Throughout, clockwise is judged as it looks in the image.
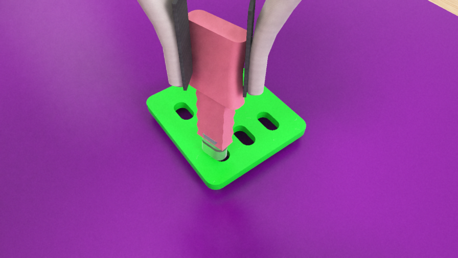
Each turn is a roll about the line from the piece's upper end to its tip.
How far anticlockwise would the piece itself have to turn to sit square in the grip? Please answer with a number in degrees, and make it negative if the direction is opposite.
31
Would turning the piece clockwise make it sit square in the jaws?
No
